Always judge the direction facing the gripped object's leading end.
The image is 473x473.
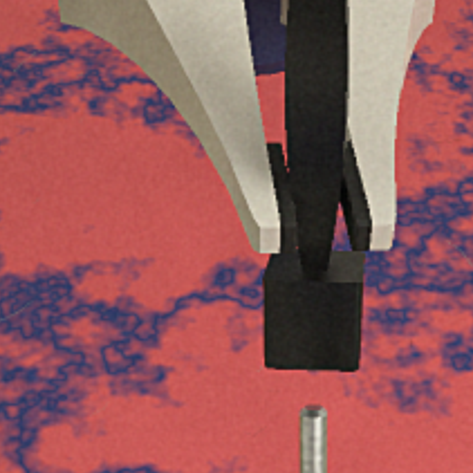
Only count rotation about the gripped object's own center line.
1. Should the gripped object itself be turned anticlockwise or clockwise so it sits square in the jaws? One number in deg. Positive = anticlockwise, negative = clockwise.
-12
